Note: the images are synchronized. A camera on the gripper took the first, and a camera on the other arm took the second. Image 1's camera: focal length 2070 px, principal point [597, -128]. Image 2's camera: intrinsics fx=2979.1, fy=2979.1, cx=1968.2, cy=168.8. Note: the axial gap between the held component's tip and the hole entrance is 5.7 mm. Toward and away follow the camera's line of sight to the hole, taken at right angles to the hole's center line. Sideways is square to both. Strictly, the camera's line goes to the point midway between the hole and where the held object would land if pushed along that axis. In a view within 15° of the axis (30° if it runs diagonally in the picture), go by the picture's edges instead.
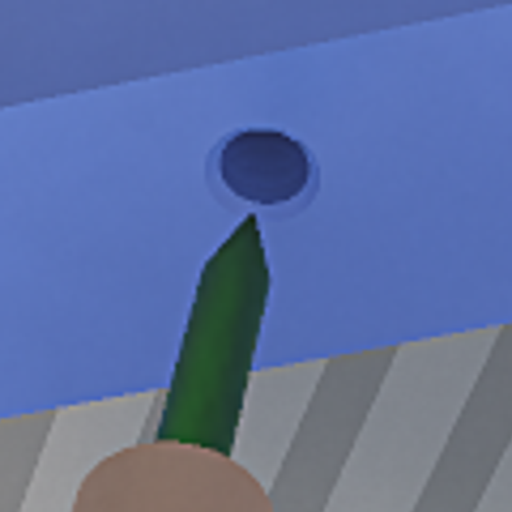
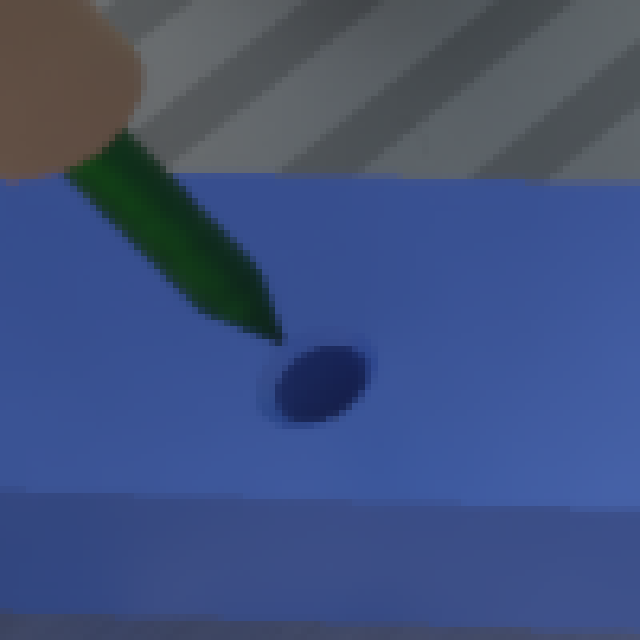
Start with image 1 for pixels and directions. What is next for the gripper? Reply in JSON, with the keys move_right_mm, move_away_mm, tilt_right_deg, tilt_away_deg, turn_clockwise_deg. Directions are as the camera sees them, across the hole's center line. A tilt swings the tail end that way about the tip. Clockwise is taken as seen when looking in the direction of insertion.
{"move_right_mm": 0.0, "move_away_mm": 0.0, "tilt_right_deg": 0, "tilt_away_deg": 0, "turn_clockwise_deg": 0}
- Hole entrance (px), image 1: [262, 174]
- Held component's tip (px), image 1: [251, 218]
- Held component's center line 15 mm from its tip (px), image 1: [218, 346]
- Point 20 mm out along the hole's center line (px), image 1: [220, 339]
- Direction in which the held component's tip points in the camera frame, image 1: [0.00, -0.44, 0.90]
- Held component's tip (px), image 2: [279, 340]
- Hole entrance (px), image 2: [315, 377]
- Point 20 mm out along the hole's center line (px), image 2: [181, 240]
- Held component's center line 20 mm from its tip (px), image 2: [139, 196]
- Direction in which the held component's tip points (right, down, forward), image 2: [0.01, 0.55, 0.84]
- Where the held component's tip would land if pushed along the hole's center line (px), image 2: [315, 377]
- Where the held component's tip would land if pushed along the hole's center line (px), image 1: [262, 174]
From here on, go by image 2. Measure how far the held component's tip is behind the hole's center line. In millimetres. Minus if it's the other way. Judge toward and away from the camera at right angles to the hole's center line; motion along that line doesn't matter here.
0.0
